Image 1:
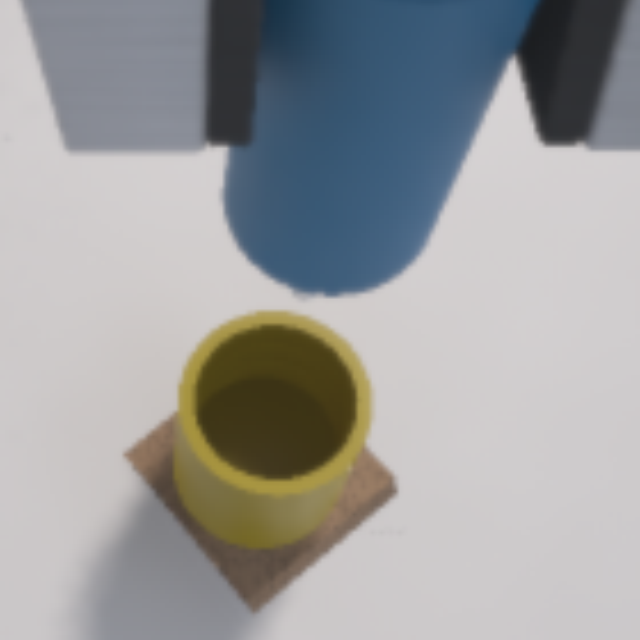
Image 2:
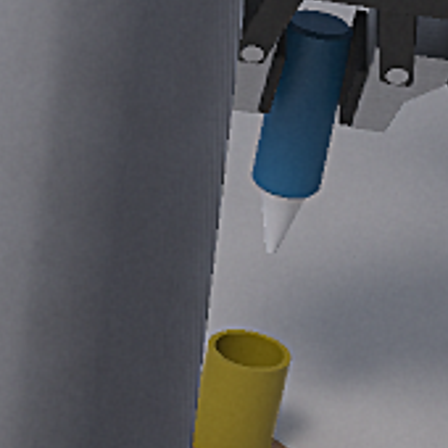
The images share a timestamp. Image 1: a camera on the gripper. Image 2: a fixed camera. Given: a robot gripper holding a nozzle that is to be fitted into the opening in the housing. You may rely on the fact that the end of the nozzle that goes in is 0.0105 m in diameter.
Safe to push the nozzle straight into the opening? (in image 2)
Yes. It's lined up and straight, so push it straight in.
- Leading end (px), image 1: [303, 288]
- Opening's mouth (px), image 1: [275, 401]
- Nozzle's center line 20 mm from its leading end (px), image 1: [336, 173]
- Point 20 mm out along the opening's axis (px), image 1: [295, 324]
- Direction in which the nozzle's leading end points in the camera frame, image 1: [0.04, 0.31, 0.95]
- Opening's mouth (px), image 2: [249, 350]
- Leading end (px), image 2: [271, 251]
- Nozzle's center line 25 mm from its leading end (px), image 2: [293, 143]
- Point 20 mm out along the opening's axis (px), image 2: [267, 267]
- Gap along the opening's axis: 24.4 mm
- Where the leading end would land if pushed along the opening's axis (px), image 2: [248, 353]
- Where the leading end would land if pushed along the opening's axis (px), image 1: [277, 387]
